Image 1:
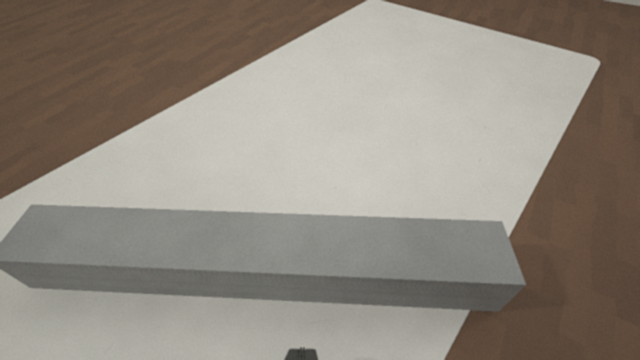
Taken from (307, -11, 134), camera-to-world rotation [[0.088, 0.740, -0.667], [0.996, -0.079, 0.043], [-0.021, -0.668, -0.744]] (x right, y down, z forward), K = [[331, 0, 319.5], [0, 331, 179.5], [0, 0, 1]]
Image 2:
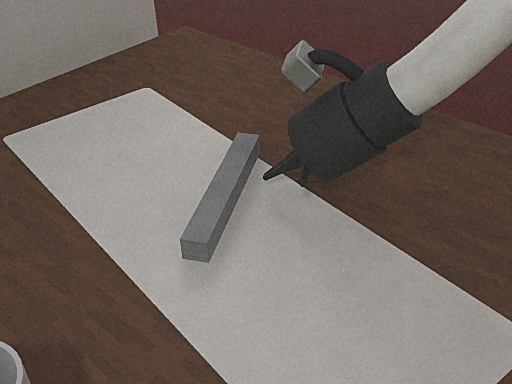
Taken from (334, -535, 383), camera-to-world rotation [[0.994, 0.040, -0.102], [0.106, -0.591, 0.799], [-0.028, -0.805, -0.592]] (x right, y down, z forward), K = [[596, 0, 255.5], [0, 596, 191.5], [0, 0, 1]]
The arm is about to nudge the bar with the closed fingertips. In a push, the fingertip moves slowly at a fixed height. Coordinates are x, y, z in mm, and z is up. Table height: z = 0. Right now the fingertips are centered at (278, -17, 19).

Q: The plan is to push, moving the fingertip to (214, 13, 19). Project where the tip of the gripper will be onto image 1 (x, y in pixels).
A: (359, 194)

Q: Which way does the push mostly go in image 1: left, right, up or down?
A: up

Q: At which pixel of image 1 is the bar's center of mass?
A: (256, 255)

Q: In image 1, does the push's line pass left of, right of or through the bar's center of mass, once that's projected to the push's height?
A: Right of it

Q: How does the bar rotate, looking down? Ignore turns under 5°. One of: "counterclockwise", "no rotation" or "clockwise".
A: counterclockwise
